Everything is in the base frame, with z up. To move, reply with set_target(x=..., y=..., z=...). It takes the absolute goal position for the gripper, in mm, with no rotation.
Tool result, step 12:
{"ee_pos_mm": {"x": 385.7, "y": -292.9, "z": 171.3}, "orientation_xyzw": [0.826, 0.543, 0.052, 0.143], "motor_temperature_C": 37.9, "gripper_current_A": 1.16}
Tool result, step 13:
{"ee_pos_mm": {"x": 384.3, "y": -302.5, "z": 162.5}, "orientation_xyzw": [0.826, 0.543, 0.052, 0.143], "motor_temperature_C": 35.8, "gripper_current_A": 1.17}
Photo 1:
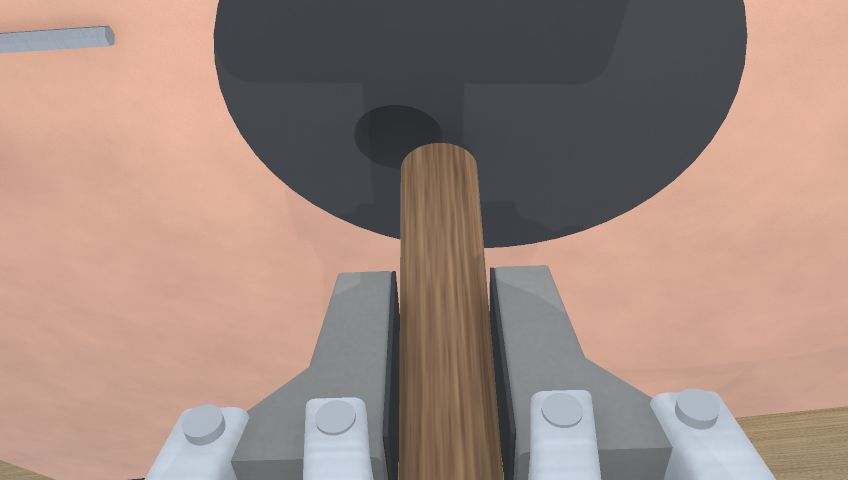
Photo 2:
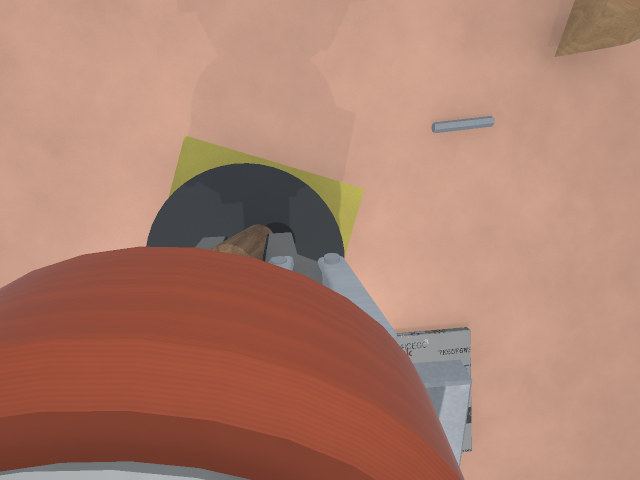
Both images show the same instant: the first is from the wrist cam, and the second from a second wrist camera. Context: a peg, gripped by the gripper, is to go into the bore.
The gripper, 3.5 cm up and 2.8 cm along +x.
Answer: set_target(x=412.3, y=-302.5, z=197.5)

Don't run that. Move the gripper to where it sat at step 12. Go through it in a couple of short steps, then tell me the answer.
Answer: Now at {"x": 384.3, "y": -302.5, "z": 162.5}
Move by {"x": 1.4, "y": 9.6, "z": 8.8}
x: 384.3 + 1.4 = 385.7
y: -302.5 + 9.6 = -292.9
z: 162.5 + 8.8 = 171.3
=> set_target(x=385.7, y=-292.9, z=171.3)
